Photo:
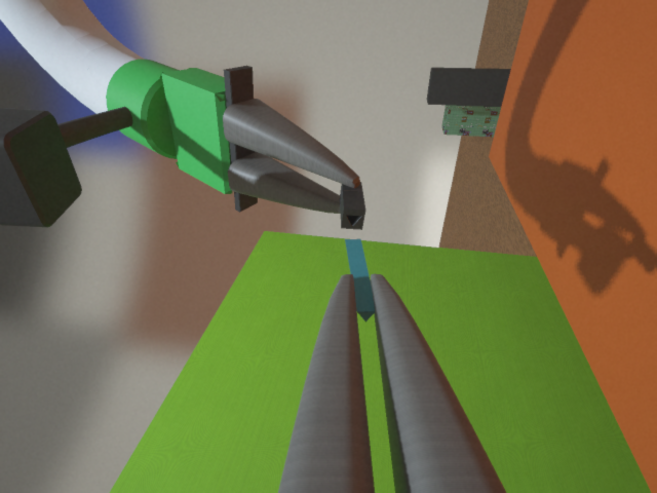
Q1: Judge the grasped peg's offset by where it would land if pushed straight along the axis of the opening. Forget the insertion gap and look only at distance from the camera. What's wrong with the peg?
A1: Too close to the camera.
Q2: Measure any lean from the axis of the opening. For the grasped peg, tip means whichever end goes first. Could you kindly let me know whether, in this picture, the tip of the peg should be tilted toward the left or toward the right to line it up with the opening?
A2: The tip should be tilted toward the right.
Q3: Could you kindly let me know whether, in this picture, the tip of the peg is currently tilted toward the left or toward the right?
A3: The tip is tilted toward the left.
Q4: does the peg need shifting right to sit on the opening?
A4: yes
